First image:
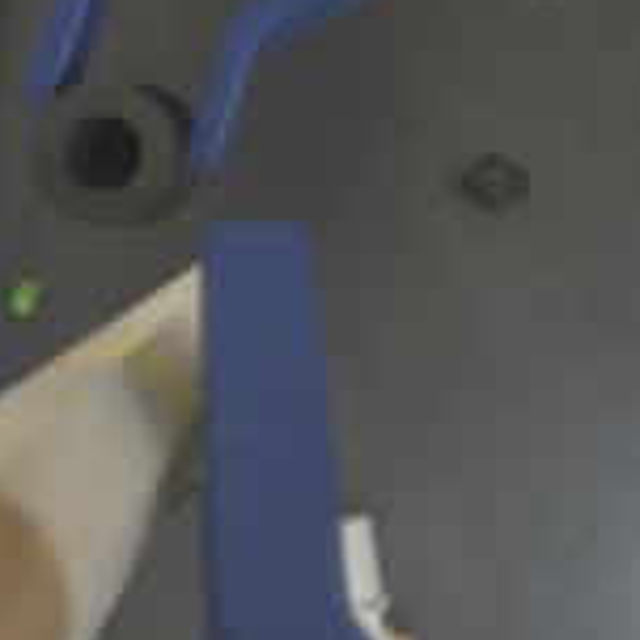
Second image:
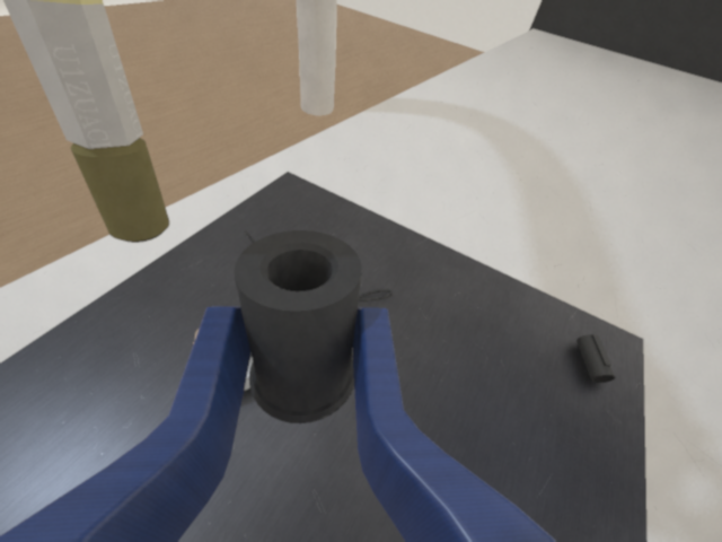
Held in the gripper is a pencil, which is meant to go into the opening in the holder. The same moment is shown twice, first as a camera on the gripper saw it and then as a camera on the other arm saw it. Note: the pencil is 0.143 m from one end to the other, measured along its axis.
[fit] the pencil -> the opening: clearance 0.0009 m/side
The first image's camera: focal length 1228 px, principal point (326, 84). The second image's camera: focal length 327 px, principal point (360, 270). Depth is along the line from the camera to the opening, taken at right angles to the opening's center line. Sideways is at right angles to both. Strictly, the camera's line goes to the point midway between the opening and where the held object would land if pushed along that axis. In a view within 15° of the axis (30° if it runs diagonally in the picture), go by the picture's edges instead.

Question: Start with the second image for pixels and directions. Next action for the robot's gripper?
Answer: Move the pencil 21 mm right and 15 mm to the near side. Then slide it straight in.
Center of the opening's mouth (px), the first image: (102, 152)
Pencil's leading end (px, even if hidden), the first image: (268, 257)
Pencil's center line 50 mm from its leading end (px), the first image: (228, 301)
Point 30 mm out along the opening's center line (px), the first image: (50, 150)
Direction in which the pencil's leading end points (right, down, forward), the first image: [0.02, 0.06, 1.00]
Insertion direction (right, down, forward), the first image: [0.00, 0.06, 1.00]
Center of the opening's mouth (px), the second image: (299, 264)
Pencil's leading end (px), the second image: (142, 231)
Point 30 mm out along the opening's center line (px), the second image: (289, 13)
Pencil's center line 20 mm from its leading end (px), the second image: (87, 86)
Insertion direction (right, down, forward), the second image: [-0.09, 0.76, 0.64]
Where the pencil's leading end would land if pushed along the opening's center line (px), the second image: (144, 236)
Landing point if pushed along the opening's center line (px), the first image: (268, 256)
